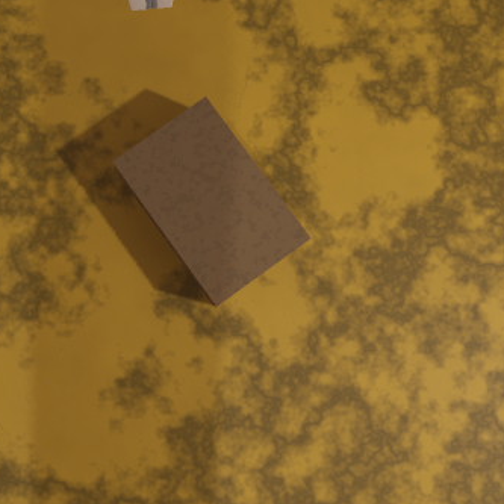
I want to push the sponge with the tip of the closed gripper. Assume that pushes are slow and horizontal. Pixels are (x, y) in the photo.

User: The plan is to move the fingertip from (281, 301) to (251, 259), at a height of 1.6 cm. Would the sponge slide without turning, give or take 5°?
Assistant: Yes.
